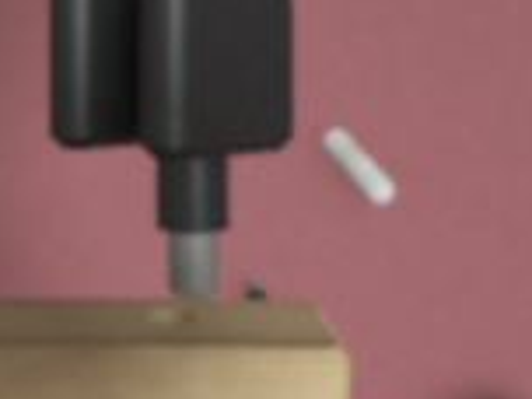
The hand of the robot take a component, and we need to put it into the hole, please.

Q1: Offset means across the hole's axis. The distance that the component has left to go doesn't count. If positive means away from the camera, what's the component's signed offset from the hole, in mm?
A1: +2.3 mm

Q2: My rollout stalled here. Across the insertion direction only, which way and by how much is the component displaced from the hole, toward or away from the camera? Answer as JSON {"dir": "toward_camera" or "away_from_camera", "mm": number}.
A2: {"dir": "away_from_camera", "mm": 2.3}

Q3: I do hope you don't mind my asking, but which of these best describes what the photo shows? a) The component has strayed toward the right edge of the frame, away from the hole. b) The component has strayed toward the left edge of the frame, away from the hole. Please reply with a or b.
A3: a

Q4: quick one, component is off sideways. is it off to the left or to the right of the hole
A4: to the right
